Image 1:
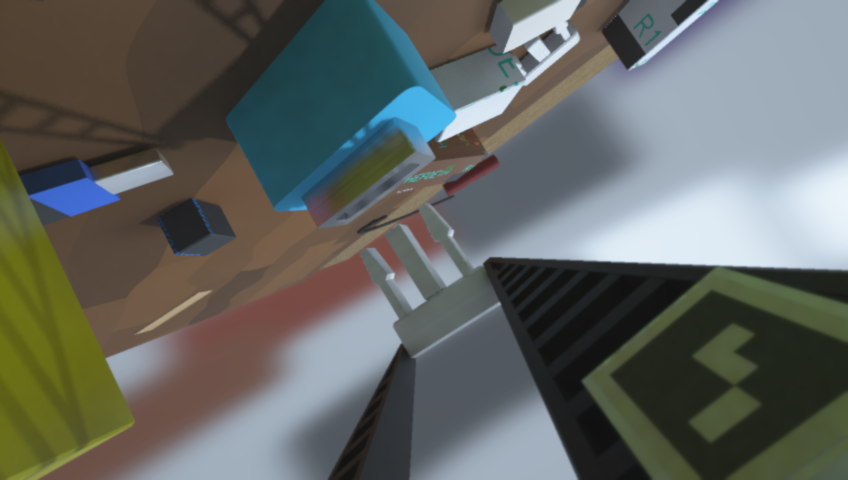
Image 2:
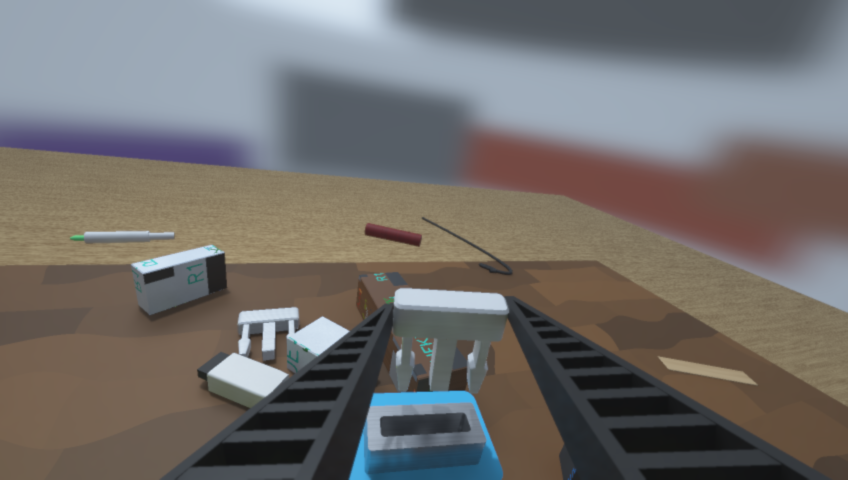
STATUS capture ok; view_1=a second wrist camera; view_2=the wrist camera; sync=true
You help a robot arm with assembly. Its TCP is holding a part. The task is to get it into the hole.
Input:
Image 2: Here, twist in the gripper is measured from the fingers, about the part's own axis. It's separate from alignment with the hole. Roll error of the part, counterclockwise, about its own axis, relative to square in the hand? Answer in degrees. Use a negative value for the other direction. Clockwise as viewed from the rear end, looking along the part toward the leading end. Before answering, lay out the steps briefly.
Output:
Across its leading end, its midline runs from (398, 381) to (476, 384)
Square in the fingers, that would run from (399, 380) to (477, 386)
So it's rolled about 3° counterclockwise
Answer: 3

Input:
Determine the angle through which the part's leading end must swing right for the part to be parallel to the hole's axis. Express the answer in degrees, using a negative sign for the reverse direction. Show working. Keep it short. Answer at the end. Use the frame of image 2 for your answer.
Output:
Leading end at (438, 383)
30 mm back along its center line: (447, 327)
If it were straight, that would be at (452, 322)
The difference has a component of 4.0 px left
At about 2.76 px/mm, that's 4.0 / 2.76 = 1.4 mm
Its rear end leans asin(1.4 / 30) = 3° that way, so its leading end points right
Answer: -3

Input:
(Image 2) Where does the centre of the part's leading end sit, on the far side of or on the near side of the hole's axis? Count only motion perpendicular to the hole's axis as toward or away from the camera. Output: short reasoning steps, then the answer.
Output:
Image 2: leading end at (438, 383), hole at (425, 423)
Image 1: leading end at (395, 229), hole at (376, 193)
Let g be the gap along the axis, d the offset away from image 2's camera, and s the offset to the right in image 2
s ≈ 1.1 mm
In image 2 it looks 15.1 mm out along the axis: 0.64 g + 0.77 d = 15.1
In image 1 it looks 14.9 mm out along the axis: 0.96 g + 0.27 d + 0.01 s = 14.9
Solving: g = 13.0 mm, d = 8.8 mm
Answer: far side

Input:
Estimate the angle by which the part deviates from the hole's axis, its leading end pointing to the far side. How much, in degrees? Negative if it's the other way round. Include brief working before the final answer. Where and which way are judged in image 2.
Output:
Leading end at (438, 383)
30 mm back along its center line: (447, 327)
If it were straight, that would be at (452, 322)
The difference has a component of 5.8 px to the near side
At about 1.6 px/mm, that's 5.8 / 1.6 = 3.6 mm
Its rear end leans asin(3.6 / 30) = 7° that way, so its leading end points to the far side
Answer: 7

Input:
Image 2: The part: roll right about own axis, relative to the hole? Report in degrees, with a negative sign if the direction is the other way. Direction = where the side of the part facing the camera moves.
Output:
-9

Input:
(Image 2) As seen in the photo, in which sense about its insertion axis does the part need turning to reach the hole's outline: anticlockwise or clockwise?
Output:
anticlockwise
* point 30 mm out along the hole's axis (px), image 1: (419, 267)
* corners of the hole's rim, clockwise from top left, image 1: (334, 220), (410, 162), (420, 164), (348, 219)
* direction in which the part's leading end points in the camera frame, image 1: [-0.54, -0.82, 0.20]
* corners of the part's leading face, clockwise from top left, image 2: (399, 373), (475, 376), (478, 393), (398, 390)
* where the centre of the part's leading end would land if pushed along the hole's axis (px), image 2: (432, 406)
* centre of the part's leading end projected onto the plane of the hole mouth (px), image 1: (378, 199)
